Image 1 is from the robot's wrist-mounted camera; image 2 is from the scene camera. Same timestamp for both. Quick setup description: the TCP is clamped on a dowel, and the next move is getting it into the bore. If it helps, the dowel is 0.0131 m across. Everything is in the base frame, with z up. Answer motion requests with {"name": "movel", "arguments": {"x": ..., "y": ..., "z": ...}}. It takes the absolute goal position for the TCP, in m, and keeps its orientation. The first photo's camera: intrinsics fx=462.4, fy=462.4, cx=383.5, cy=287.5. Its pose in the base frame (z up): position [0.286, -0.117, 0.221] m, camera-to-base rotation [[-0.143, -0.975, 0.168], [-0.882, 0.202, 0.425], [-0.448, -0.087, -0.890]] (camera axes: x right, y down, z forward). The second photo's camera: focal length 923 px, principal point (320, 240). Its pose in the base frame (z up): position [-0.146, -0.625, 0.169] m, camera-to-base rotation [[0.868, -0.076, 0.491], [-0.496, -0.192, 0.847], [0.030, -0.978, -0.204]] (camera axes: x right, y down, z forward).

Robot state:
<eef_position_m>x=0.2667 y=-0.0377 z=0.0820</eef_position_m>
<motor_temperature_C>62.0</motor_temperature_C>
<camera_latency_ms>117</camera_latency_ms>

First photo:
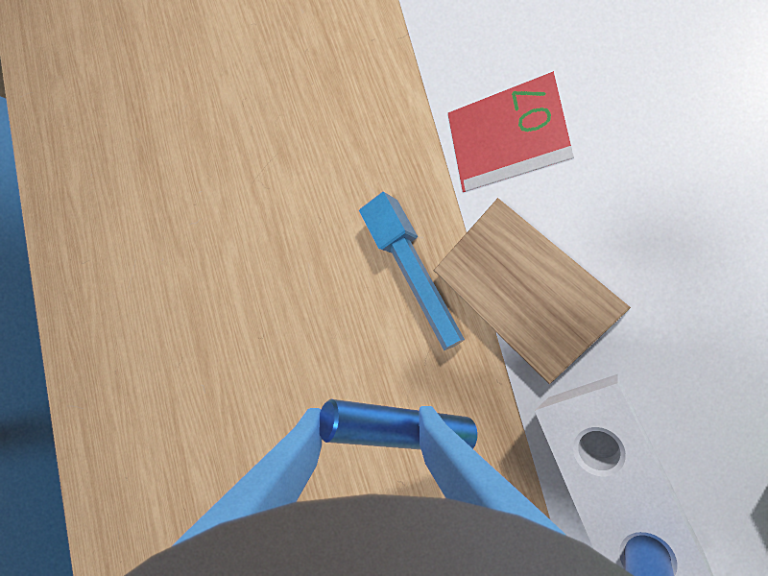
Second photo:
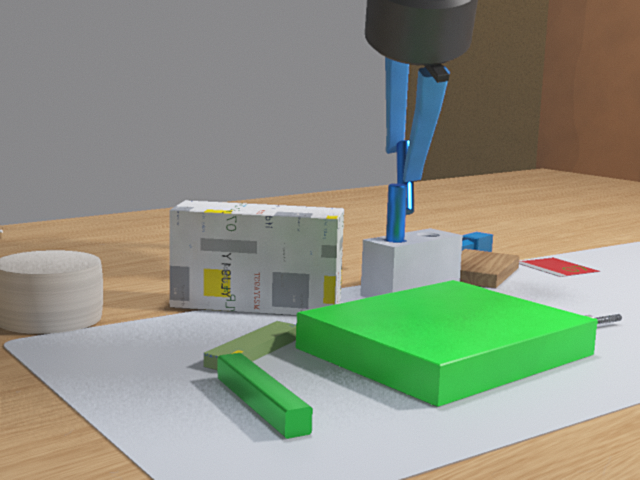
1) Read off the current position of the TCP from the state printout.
x=0.2667 y=-0.0377 z=0.0820
